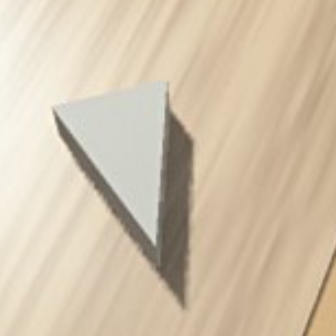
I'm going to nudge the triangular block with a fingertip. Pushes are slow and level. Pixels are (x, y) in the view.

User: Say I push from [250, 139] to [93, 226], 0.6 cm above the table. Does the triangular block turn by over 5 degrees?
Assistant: Yes
